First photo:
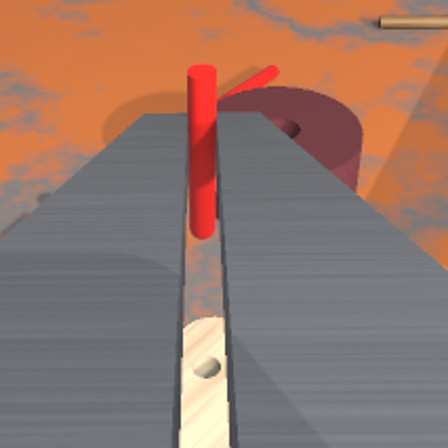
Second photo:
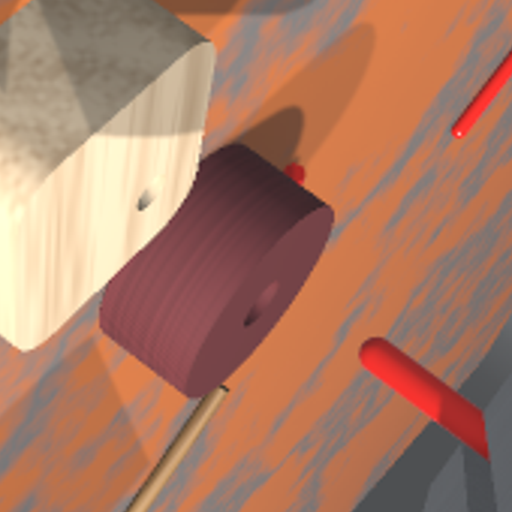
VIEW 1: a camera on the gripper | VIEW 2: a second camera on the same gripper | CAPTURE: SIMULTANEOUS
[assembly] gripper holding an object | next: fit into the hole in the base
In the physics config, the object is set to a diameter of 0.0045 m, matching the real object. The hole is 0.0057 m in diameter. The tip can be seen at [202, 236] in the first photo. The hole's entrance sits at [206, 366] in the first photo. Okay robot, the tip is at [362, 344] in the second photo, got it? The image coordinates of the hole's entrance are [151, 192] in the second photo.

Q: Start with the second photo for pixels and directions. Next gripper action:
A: It's lined up and straight, so slide it straight in.
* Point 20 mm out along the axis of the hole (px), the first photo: [205, 292]
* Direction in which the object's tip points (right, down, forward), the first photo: [0.01, 0.78, 0.62]
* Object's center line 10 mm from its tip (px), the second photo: [427, 392]
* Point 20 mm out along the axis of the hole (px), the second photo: [274, 284]
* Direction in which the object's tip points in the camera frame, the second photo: [-0.79, -0.59, 0.19]
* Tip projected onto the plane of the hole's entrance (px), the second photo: [153, 189]
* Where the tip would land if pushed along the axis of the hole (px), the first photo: [203, 366]
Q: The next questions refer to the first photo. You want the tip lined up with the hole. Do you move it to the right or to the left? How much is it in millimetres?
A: 1 mm right
